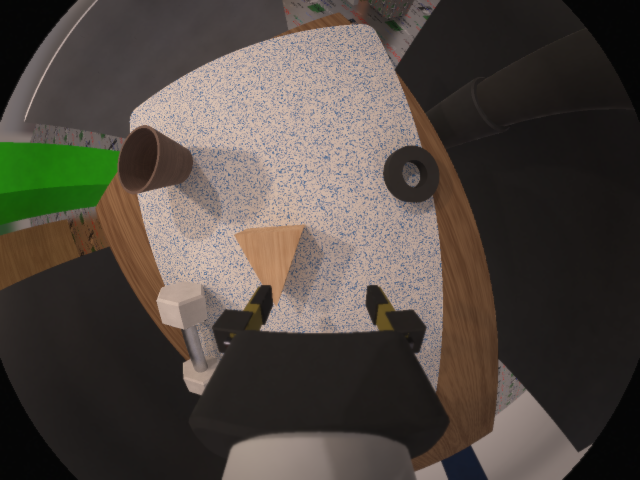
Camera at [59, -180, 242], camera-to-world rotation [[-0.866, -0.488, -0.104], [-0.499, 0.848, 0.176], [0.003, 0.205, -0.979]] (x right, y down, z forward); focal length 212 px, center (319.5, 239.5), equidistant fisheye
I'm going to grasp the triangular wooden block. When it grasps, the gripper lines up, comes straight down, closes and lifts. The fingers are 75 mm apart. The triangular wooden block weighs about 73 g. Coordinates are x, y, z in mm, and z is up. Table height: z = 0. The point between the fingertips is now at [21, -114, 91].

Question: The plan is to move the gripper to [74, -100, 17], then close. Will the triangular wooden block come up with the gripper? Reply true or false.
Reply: true

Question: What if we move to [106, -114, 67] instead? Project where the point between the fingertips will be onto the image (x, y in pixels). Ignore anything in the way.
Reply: [236, 238]

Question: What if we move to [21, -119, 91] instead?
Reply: [322, 291]

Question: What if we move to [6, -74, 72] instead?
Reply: [312, 325]

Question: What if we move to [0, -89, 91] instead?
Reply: [325, 328]

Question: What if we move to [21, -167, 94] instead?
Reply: [356, 239]

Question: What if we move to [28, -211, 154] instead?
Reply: [414, 175]

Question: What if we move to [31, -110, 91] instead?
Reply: [306, 294]

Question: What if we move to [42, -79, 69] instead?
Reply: [281, 303]
